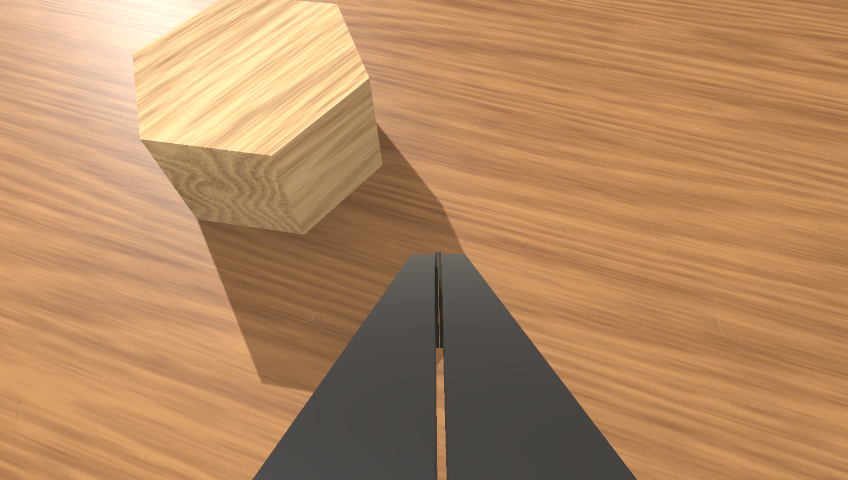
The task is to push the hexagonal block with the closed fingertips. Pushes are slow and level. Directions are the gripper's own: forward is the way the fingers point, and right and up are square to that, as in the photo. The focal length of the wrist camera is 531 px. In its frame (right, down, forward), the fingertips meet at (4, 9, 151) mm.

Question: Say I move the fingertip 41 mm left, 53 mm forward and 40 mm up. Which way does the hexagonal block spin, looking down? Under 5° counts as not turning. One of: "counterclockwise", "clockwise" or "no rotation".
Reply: counterclockwise
